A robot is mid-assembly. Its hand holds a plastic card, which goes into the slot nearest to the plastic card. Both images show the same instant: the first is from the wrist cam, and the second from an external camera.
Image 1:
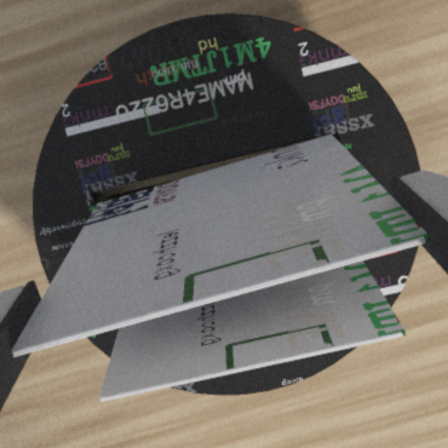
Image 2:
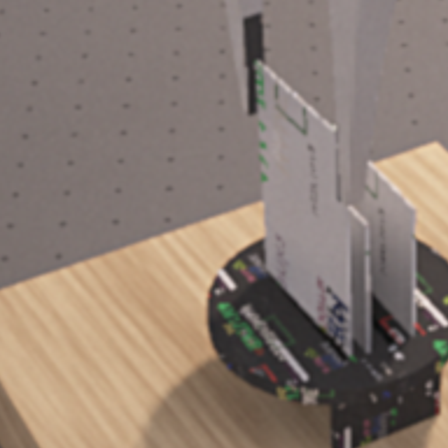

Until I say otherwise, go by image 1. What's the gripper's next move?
Roll the plastic card 3° clockwise, as seen from its tail end. Then guide it straight in.
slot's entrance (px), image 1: (213,169)
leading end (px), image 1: (212,171)
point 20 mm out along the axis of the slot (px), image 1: (214,188)
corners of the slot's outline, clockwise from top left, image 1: (91,193), (337,133), (339,145), (95,204)
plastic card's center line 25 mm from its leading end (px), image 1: (213,194)
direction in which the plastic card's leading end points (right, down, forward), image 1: [0.03, -0.31, 0.95]
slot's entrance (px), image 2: (306,311)
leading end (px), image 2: (307,311)
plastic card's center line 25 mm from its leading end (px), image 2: (305,253)
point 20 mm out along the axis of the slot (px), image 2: (305,265)
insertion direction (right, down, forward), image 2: [0.00, 0.80, 0.60]
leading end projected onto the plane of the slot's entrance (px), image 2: (307,311)
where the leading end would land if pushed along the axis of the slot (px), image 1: (212,171)
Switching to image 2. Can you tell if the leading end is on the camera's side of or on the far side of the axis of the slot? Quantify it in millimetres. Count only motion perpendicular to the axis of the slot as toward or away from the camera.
0.2 mm to the camera's side
